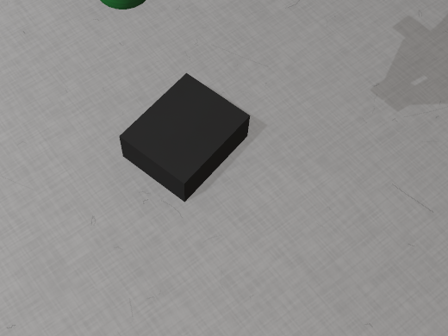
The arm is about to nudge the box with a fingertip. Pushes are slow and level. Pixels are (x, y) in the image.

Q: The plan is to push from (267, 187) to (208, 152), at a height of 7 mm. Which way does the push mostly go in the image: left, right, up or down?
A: left

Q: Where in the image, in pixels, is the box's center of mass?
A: (185, 136)

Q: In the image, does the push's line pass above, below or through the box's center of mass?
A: Through it

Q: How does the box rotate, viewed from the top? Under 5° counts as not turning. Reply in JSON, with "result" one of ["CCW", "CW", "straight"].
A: {"result": "straight"}
